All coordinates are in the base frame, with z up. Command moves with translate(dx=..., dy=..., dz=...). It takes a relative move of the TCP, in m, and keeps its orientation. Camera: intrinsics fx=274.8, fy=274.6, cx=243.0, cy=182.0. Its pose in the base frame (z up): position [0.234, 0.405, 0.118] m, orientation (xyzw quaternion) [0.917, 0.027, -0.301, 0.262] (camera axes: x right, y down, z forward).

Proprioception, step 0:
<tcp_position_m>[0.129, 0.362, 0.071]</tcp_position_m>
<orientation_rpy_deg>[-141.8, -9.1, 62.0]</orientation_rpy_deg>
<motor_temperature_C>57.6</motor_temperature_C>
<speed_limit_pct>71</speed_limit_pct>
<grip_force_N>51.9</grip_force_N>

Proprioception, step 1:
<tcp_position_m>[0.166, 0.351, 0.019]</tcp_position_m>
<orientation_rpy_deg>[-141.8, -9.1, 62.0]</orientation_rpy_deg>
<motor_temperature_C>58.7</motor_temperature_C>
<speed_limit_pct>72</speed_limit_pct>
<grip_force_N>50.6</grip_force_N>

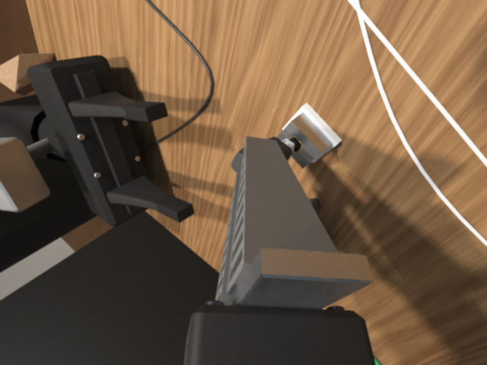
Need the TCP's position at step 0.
[0.129, 0.362, 0.071]
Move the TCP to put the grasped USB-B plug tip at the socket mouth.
translate(dx=0.001, dy=-0.001, dz=-0.007)
